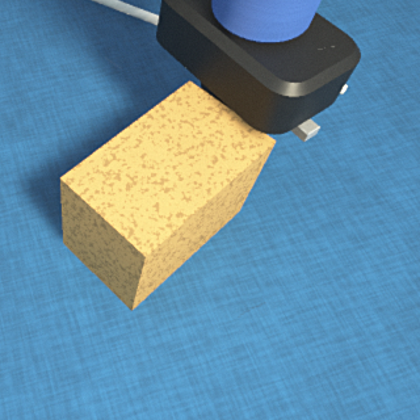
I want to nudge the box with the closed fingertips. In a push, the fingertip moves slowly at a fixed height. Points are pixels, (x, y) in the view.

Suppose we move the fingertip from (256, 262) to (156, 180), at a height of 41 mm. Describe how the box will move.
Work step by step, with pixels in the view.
In the view, it goes mostly left.
The center of mass is at (160, 196). Projected to the push's height, it's at (163, 185).
The push's line passes through the center of mass.
Pushing left, through the center of mass, slides it with almost no turn.
Answer: It slides along with almost no turn.
